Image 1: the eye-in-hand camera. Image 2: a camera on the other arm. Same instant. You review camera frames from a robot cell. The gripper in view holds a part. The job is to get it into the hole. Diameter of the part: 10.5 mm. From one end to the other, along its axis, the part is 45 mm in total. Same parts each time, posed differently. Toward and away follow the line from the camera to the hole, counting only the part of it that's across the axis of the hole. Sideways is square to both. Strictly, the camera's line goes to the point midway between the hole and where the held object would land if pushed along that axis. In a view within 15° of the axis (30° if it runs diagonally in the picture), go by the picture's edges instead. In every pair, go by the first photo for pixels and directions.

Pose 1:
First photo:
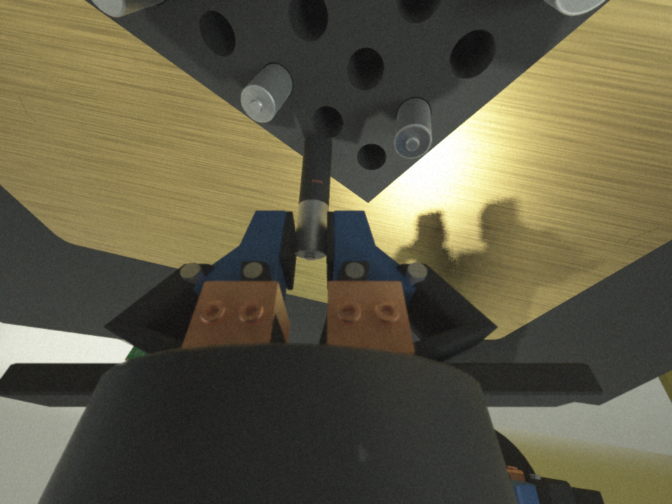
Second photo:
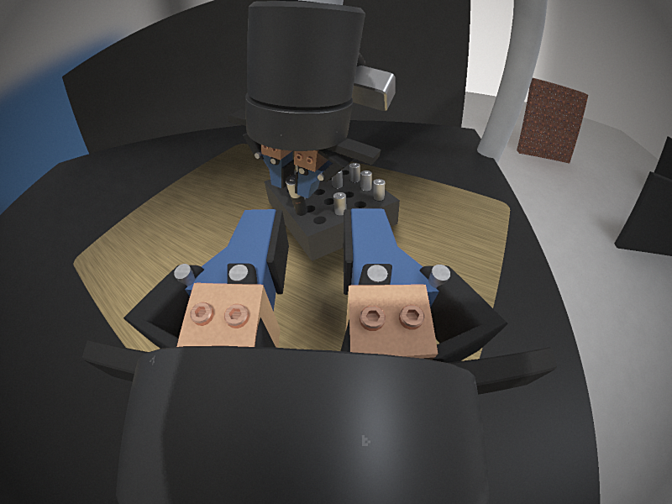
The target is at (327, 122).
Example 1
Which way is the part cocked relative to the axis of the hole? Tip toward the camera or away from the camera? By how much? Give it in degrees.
toward, 14.6 degrees

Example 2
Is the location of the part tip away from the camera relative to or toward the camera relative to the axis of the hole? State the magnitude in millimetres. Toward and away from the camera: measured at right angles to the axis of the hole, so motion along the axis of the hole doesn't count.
away, 8.3 mm

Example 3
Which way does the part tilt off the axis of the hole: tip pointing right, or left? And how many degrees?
left, 15.5 degrees

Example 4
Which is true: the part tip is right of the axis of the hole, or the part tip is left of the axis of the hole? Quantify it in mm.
0.0 mm

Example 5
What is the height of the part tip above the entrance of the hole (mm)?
1.9 mm

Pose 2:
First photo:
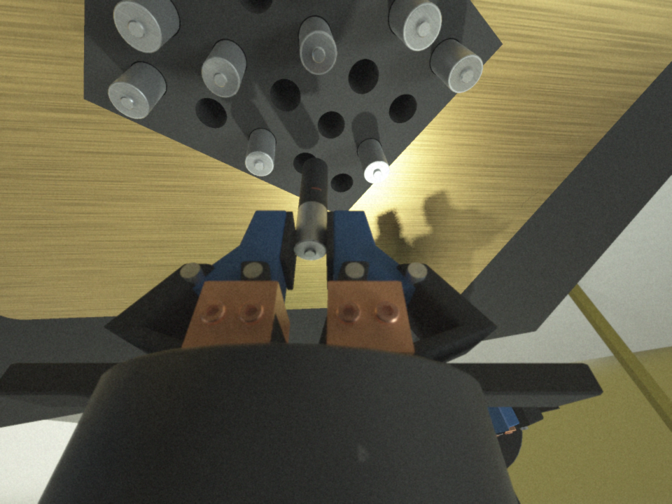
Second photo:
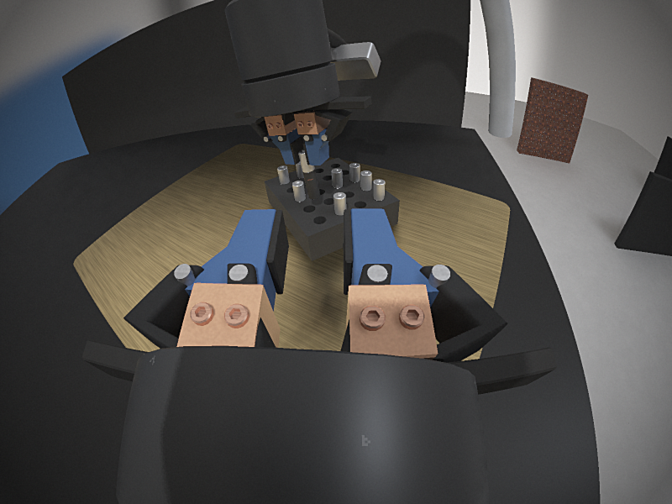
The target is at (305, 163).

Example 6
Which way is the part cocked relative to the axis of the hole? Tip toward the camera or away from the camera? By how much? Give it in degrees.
toward, 0.5 degrees

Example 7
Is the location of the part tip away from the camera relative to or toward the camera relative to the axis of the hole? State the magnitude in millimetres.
toward, 4.8 mm

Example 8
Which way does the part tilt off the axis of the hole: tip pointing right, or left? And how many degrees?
right, 5.3 degrees

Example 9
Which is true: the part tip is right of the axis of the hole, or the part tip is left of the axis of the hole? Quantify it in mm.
right, 4.1 mm

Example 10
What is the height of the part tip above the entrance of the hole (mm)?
11.3 mm

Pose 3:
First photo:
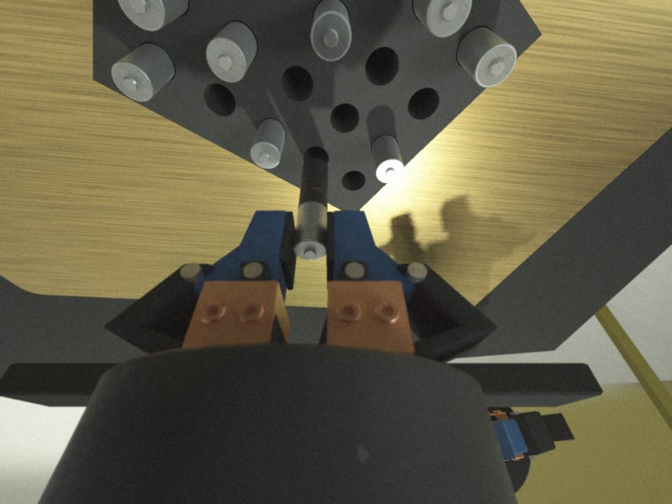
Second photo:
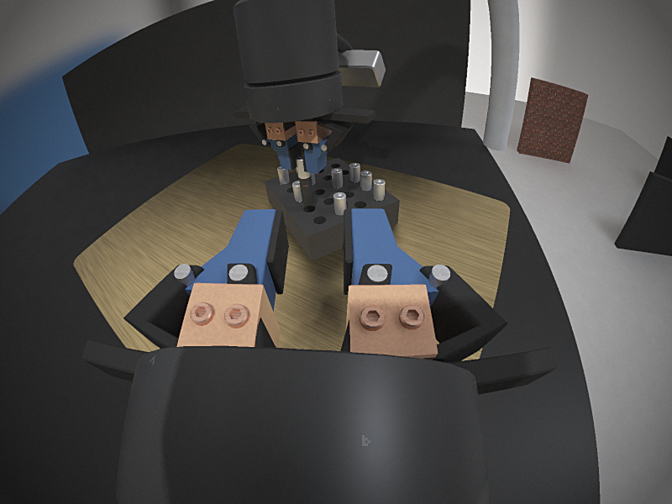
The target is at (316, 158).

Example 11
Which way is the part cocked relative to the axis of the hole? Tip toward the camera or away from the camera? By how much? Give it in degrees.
0.0 degrees

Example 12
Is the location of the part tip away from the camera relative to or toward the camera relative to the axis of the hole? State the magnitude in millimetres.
0.0 mm

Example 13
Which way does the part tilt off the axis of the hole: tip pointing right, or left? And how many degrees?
0.0 degrees

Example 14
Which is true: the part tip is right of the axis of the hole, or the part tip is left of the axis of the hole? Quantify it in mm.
0.0 mm

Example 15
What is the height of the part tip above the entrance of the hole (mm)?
7.4 mm
